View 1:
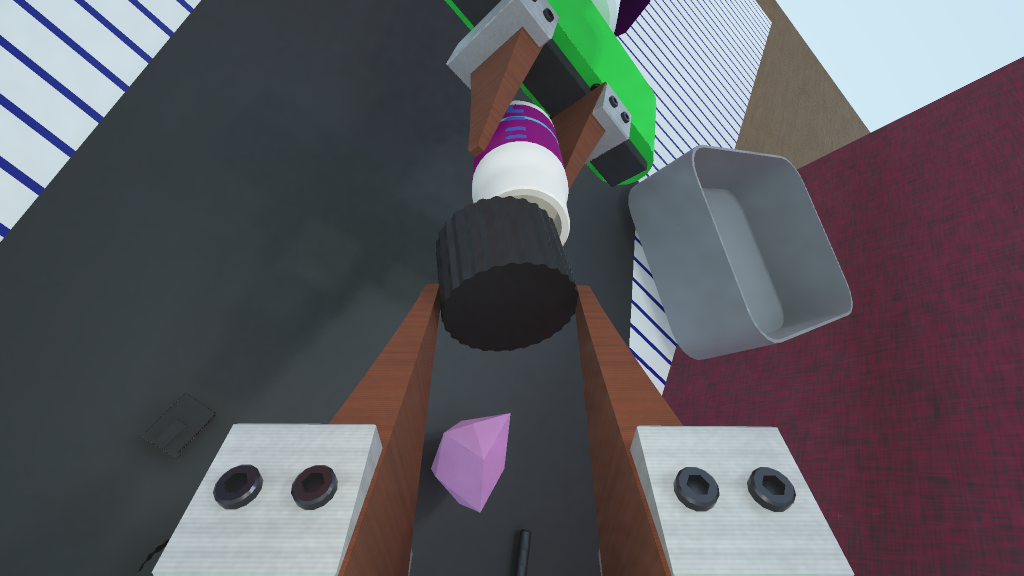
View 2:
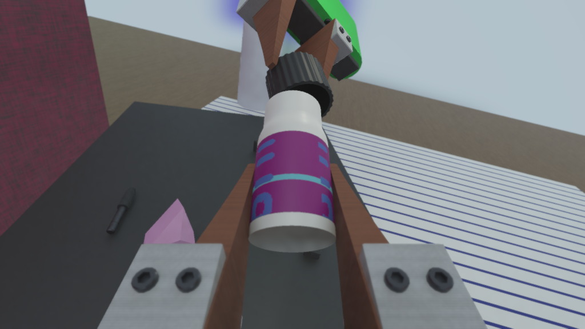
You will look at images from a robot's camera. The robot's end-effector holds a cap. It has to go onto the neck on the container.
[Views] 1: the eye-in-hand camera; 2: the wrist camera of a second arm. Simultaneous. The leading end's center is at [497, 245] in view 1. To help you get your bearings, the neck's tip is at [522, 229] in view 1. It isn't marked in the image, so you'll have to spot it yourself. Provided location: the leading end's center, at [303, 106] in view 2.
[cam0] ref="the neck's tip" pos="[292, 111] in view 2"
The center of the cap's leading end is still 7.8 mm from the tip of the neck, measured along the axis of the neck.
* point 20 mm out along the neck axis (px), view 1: [526, 278]
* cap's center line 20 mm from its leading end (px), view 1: [510, 308]
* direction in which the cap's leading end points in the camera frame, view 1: [-0.16, -0.74, 0.65]
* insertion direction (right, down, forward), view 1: [-0.02, -0.64, 0.77]
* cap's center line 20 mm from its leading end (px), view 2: [294, 78]
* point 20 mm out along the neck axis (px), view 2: [293, 81]
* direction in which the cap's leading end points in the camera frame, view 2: [0.20, 0.82, -0.53]
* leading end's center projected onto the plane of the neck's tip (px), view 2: [303, 118]
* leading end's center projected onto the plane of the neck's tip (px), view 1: [497, 228]
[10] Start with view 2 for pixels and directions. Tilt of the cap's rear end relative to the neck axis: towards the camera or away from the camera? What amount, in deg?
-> towards, 0.6°
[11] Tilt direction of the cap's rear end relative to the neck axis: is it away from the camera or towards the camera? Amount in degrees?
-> towards, 0.6°
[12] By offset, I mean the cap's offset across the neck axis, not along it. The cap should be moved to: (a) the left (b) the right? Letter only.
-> a
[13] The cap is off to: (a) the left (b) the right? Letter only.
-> b
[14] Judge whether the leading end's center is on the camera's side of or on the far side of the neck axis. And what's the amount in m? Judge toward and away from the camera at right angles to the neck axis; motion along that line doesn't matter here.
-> far side, 0.005 m
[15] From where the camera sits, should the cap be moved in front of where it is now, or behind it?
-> in front
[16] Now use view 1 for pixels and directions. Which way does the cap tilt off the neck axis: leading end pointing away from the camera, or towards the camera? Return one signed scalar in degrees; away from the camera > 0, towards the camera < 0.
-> -8.8
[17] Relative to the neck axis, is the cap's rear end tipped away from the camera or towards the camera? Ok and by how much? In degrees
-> away, 8.8°
